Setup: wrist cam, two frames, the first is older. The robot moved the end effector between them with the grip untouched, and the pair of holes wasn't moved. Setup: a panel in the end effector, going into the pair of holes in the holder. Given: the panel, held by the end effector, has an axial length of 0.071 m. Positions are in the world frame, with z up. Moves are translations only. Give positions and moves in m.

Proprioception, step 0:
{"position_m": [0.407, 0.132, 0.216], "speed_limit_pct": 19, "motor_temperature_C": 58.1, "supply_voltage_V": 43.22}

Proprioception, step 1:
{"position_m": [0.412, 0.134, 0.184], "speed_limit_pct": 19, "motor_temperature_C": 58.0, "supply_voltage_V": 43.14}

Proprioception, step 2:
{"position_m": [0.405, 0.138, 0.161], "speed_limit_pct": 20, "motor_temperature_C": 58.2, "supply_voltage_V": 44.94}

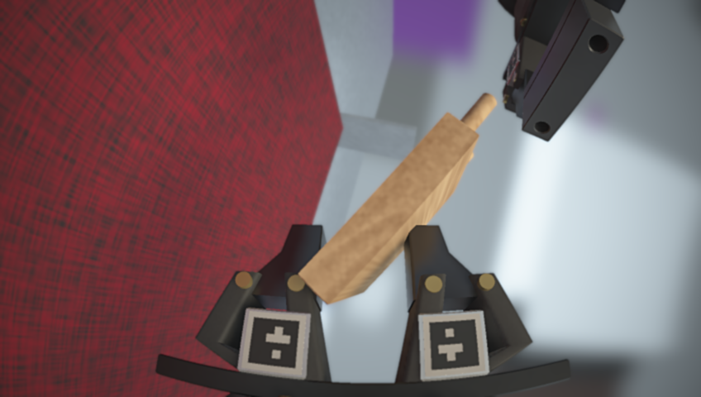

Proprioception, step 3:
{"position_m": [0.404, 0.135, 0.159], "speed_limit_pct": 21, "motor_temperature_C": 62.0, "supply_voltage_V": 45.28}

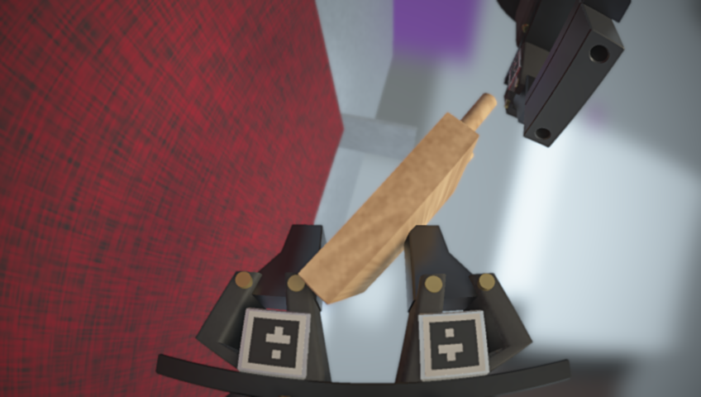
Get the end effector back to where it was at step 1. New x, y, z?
[0.412, 0.134, 0.184]
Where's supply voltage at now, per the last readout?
45.28 V
